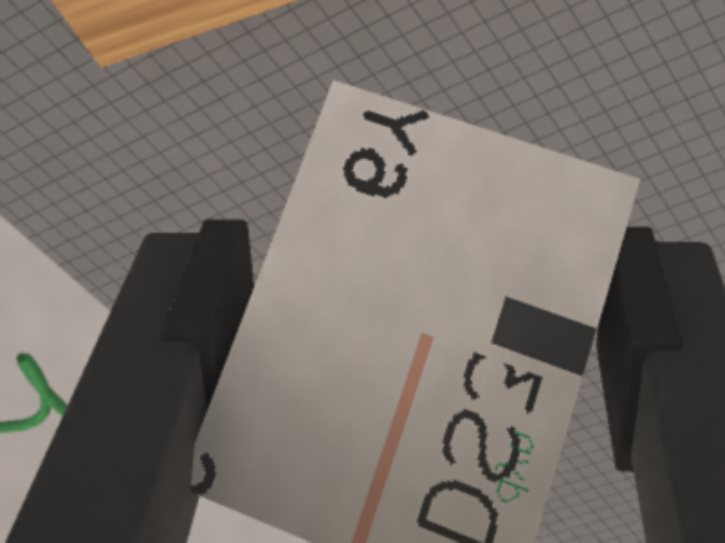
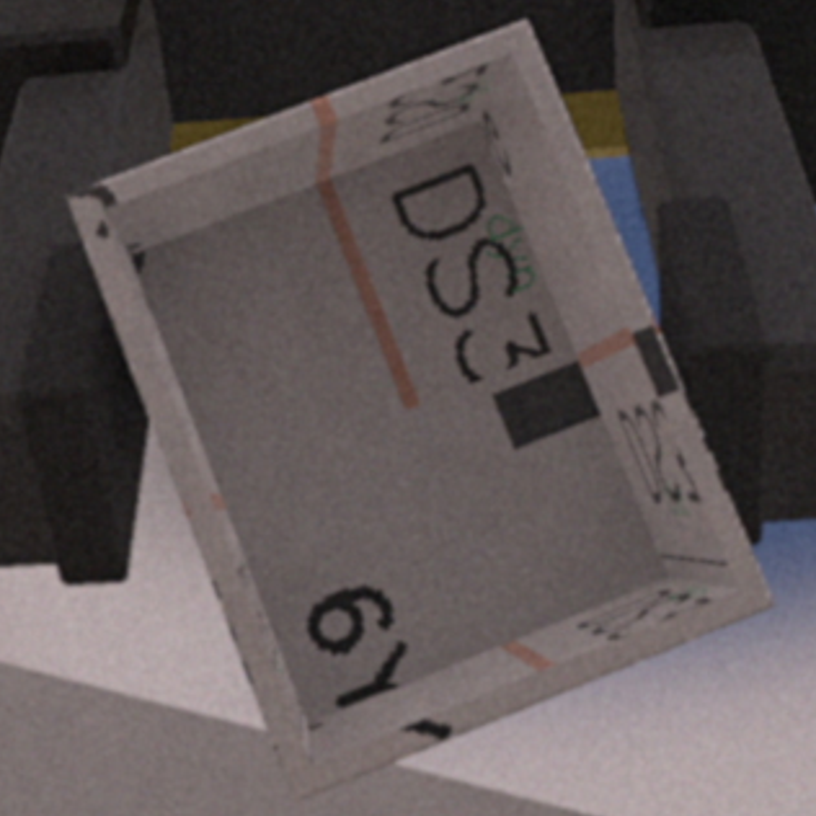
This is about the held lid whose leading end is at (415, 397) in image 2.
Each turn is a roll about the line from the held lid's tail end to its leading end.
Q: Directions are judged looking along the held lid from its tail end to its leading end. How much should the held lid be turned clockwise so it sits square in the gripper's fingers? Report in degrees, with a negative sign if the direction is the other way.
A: -18
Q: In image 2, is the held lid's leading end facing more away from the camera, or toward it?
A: Toward
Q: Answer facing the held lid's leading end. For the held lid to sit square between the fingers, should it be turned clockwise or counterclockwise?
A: Clockwise
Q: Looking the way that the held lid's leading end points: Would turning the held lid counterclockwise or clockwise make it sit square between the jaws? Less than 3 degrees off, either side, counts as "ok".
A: Counterclockwise
